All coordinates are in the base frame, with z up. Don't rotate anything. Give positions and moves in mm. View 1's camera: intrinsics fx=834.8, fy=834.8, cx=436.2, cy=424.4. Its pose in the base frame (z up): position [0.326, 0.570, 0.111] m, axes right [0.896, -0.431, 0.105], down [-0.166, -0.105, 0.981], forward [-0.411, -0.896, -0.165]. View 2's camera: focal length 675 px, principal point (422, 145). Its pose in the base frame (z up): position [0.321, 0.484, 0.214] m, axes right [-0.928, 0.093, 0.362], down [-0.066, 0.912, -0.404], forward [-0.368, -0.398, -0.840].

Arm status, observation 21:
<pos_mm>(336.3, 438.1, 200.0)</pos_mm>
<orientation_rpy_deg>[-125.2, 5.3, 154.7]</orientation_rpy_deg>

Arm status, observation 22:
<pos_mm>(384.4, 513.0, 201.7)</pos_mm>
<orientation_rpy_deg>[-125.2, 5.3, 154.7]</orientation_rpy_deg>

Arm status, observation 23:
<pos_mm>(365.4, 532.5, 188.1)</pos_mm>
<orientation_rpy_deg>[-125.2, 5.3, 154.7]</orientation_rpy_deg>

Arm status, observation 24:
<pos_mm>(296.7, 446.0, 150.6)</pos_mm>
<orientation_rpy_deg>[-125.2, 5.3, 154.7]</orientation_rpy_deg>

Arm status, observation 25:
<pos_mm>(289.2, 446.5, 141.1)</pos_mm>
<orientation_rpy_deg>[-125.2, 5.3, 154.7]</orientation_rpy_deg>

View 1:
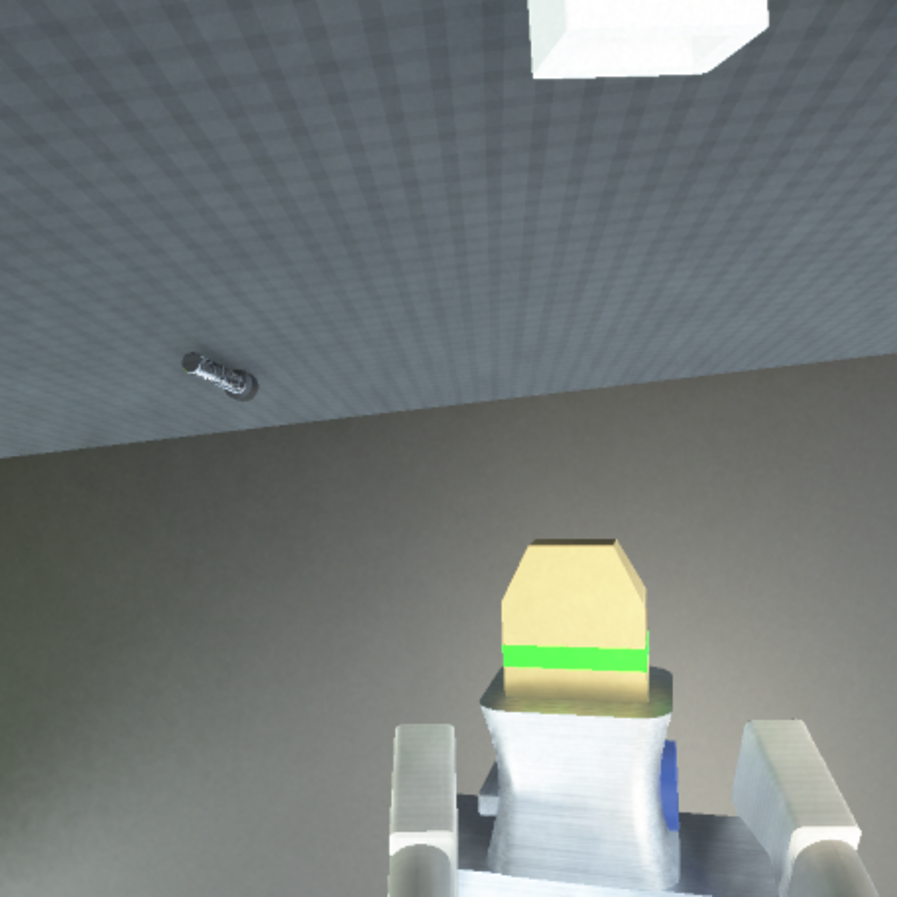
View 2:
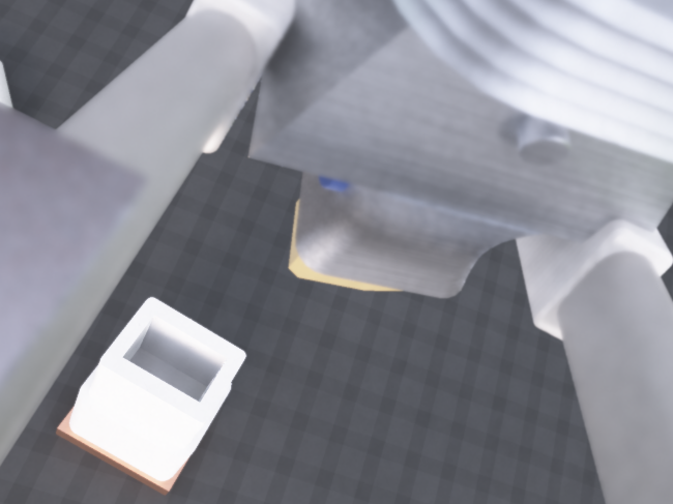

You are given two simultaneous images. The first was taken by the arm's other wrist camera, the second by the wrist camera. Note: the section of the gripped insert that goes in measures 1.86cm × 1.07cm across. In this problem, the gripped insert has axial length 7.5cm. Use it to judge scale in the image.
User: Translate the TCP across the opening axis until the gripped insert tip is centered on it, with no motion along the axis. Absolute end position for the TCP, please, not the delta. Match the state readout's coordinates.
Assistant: (300.5, 437.4, 140.7)

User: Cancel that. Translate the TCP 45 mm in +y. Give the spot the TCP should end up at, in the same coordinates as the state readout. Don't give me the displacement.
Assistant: (289.2, 491.5, 141.1)
